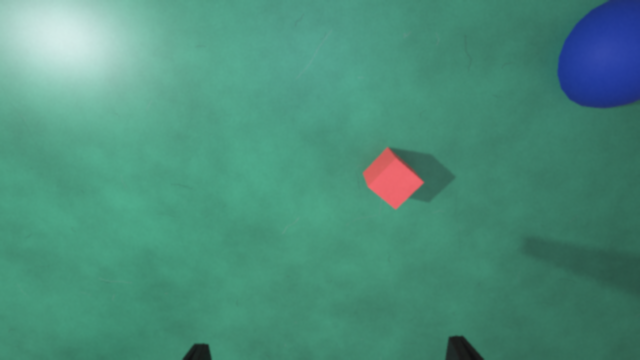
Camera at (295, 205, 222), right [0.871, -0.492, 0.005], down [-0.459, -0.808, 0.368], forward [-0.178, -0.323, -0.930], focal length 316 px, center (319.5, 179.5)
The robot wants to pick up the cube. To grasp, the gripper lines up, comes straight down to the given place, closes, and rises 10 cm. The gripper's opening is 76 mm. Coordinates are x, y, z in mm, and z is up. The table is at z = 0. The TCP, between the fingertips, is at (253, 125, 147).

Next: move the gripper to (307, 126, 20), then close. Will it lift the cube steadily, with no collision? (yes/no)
no

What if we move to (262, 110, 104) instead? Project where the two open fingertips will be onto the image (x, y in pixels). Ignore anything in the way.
(276, 286) and (440, 281)

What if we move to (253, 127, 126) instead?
(226, 304) and (423, 298)

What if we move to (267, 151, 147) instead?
(196, 282) and (458, 274)
